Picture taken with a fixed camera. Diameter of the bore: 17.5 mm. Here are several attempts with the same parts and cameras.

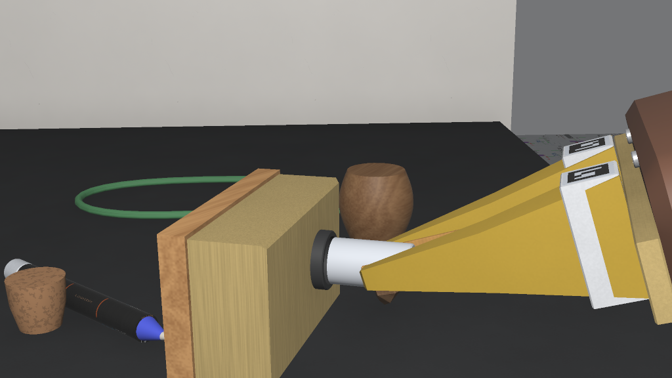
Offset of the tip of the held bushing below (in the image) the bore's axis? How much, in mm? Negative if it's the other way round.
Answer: 0.0

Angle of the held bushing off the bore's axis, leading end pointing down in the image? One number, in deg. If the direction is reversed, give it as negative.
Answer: 0

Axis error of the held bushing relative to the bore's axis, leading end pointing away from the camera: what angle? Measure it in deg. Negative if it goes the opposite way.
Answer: 0

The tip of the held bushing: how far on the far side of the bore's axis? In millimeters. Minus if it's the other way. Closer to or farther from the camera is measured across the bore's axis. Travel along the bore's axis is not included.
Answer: 0.0

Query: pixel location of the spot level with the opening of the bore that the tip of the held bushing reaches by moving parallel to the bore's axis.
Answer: (330, 260)

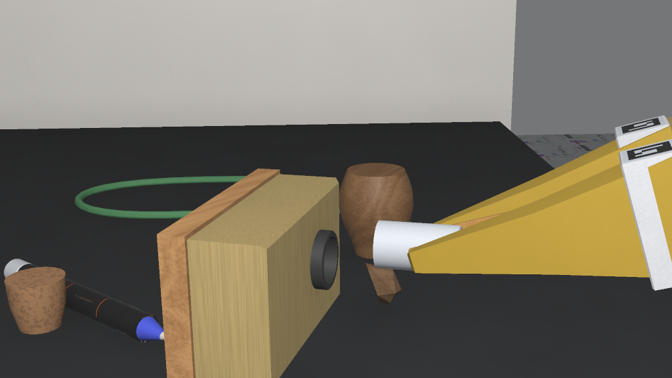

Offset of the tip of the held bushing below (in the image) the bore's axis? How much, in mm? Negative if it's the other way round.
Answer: -7.1

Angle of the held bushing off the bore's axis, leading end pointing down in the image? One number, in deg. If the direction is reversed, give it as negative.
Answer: 1

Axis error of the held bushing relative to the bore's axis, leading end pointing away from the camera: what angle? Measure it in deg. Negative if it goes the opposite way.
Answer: -1

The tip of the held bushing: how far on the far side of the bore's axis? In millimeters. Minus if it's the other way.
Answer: -3.0

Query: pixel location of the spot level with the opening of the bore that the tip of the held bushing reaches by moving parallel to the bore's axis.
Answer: (330, 240)

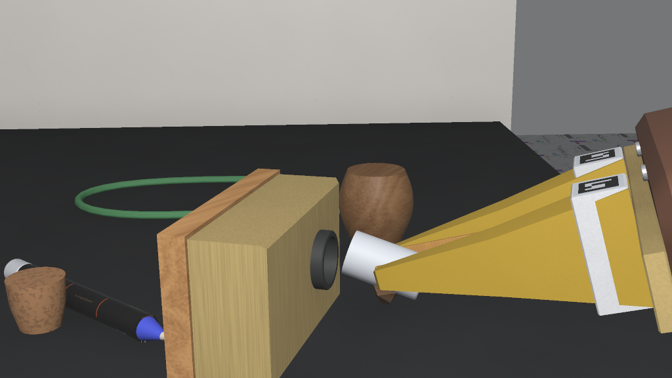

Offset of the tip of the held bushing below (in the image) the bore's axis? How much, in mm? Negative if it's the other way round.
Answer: -3.6

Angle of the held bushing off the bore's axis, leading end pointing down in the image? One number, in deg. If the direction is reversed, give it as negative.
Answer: -15

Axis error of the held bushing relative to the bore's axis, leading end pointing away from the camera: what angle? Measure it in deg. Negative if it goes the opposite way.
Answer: -9

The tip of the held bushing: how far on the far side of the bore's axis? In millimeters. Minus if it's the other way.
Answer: 8.8

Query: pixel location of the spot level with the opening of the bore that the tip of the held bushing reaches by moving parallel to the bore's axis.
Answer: (338, 250)

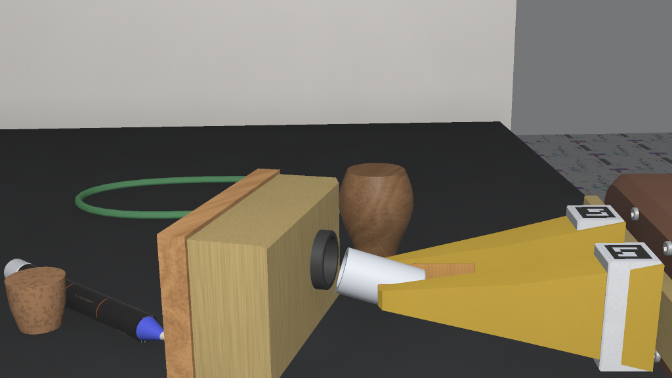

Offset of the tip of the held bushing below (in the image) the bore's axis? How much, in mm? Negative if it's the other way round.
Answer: 3.1

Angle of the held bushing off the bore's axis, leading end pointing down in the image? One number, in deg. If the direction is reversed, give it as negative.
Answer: -11

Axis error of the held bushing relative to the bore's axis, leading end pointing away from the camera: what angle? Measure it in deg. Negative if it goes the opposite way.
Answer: -20

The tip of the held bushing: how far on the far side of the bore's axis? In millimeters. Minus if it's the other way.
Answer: -1.4

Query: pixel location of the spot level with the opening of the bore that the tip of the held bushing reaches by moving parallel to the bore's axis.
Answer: (329, 268)

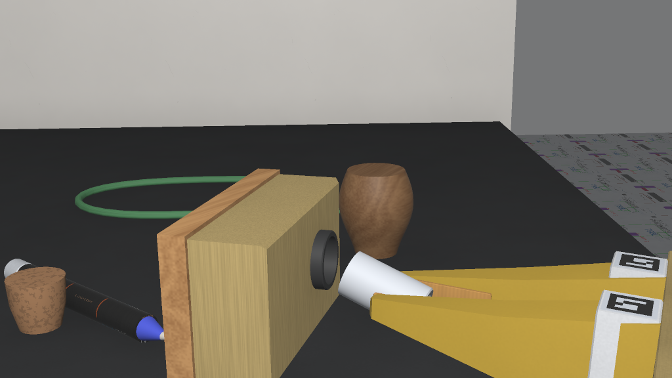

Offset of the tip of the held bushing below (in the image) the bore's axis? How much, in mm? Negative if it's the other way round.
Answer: 3.8

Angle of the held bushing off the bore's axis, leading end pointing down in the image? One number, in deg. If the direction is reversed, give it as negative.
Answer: -22

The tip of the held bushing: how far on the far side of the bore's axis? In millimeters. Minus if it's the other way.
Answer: -4.2

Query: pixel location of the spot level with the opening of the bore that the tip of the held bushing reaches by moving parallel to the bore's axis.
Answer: (326, 270)

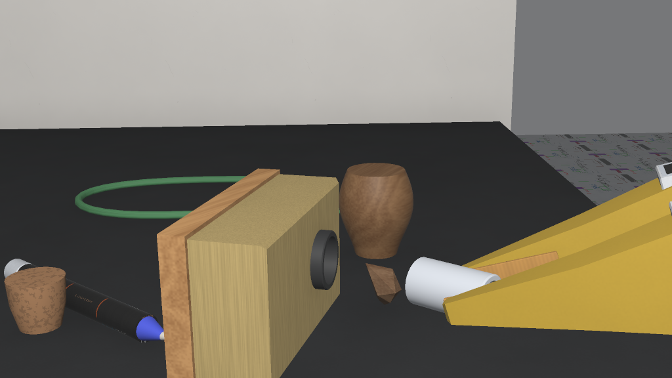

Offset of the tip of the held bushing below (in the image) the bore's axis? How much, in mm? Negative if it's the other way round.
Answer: 4.3

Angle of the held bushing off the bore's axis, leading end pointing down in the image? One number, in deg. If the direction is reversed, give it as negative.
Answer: -8

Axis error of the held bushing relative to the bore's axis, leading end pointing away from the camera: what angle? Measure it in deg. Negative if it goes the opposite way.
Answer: 25

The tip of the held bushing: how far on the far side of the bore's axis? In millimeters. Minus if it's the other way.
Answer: -0.5

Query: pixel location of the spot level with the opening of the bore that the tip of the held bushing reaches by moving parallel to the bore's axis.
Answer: (329, 272)

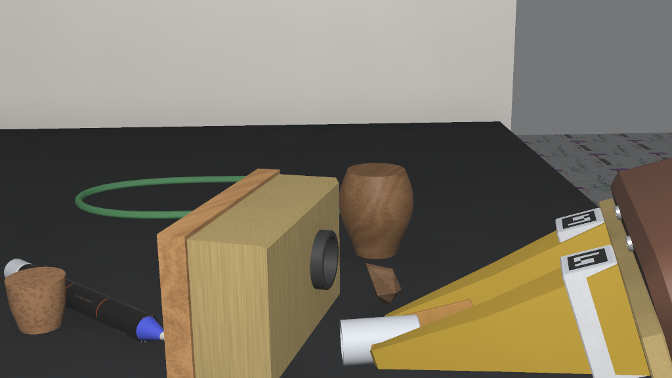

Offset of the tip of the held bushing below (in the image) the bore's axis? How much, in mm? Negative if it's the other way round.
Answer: 29.2

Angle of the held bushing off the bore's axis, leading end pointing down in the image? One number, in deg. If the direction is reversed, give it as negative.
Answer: 10

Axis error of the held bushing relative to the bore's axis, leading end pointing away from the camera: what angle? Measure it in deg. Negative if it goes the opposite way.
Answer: -18

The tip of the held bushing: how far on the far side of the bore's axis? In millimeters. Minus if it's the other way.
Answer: 14.1

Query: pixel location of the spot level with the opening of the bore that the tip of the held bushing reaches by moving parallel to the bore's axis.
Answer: (332, 341)

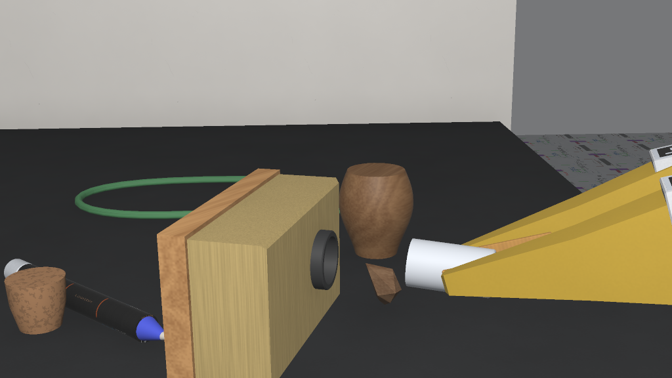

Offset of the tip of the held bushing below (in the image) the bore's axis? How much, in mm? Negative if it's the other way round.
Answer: -1.7

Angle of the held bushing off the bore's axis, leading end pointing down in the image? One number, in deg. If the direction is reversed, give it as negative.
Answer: -3

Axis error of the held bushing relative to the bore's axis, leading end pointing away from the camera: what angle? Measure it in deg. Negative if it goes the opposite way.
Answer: -1

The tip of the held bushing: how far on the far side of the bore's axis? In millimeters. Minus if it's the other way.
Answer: -1.9

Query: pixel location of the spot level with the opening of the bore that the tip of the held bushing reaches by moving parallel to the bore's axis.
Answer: (329, 255)
